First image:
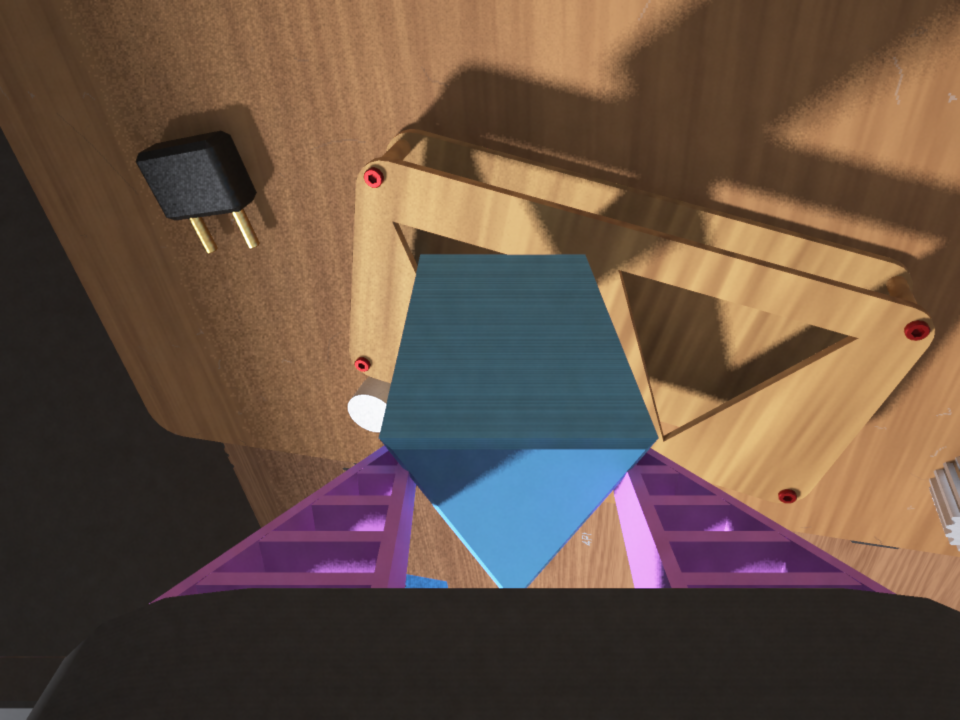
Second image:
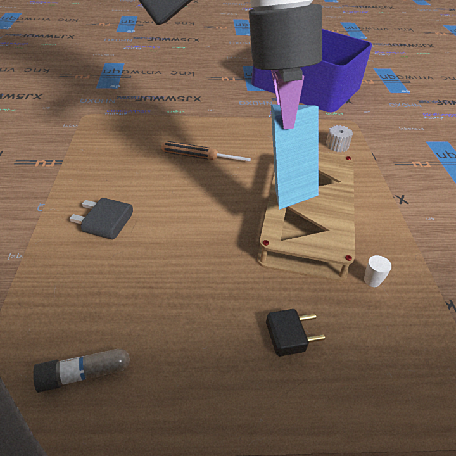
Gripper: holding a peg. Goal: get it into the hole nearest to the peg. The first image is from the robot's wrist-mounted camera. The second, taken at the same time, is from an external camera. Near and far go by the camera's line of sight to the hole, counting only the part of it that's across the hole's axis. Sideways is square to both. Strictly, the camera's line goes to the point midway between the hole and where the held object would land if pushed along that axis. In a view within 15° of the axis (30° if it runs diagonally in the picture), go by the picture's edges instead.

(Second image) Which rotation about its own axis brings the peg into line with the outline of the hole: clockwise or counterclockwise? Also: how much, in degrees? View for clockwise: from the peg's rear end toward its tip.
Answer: Clockwise, 11°
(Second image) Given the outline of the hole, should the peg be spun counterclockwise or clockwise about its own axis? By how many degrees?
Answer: Clockwise, 11°
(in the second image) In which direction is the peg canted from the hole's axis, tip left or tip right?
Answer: Right
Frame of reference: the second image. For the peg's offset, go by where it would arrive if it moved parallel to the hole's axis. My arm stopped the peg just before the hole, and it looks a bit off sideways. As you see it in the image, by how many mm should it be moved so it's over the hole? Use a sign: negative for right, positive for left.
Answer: -12 mm
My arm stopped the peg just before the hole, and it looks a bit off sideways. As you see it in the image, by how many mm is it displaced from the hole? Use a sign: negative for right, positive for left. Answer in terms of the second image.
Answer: +12 mm
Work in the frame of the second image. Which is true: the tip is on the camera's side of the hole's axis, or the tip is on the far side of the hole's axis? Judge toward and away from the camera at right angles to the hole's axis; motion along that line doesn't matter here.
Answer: Far side
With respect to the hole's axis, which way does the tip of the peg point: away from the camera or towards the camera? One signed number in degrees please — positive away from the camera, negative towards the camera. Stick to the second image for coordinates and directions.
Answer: -13
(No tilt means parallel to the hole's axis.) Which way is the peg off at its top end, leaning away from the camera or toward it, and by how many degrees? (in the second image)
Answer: Away from the camera, 13°
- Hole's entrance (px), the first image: [463, 283]
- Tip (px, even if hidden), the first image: [501, 296]
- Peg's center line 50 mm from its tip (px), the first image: [509, 397]
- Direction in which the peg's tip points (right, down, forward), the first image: [0.00, -0.49, 0.87]
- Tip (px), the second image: [290, 198]
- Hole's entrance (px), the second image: [299, 225]
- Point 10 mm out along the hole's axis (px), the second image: [300, 216]
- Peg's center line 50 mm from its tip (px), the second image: [288, 145]
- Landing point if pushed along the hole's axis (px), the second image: [288, 212]
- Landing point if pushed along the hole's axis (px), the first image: [515, 264]
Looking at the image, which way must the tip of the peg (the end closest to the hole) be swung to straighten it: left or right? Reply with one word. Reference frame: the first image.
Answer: right
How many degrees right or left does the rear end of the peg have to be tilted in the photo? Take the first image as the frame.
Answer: 10° left.
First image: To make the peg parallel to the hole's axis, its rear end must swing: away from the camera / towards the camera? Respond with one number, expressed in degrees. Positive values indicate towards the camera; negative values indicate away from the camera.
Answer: -14
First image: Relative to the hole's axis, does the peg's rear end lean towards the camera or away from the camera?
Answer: Towards
